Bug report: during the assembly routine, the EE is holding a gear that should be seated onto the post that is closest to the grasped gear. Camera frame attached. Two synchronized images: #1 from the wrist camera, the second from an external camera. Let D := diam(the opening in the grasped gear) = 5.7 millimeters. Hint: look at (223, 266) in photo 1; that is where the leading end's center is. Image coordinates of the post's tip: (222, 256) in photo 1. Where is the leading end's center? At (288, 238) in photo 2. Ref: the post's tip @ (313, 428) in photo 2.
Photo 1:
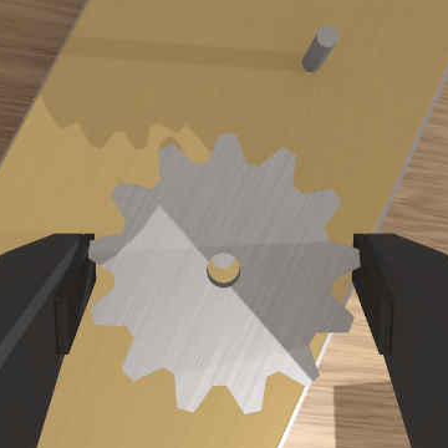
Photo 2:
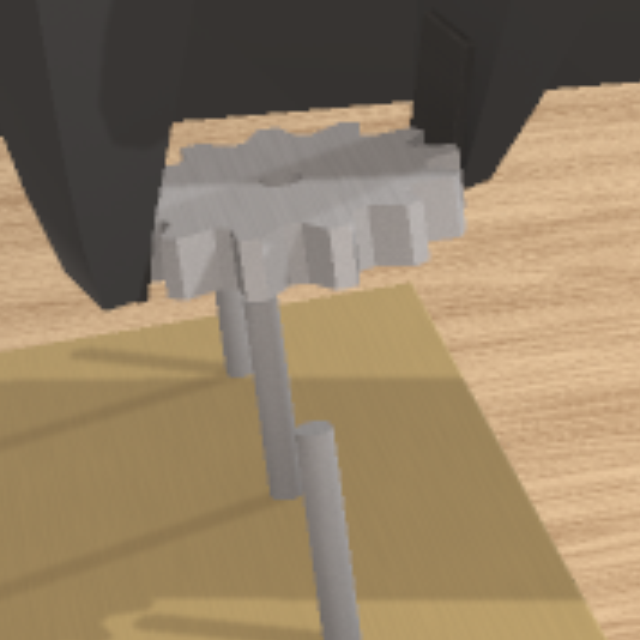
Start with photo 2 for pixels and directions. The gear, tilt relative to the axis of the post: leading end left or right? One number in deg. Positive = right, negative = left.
0
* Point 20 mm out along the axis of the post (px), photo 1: (222, 263)
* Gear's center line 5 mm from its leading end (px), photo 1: (223, 268)
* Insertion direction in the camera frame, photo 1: [0.00, 0.16, 0.99]
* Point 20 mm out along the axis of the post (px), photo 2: (294, 285)
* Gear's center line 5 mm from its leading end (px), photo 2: (283, 201)
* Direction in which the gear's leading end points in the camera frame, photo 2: [0.13, 0.93, 0.34]
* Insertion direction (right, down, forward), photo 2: [0.13, 0.93, 0.34]
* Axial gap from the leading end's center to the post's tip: 26.4 mm
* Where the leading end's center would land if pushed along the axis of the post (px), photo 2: (314, 428)
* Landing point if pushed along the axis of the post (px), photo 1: (223, 256)
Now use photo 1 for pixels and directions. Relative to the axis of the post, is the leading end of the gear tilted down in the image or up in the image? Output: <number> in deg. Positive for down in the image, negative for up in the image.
0
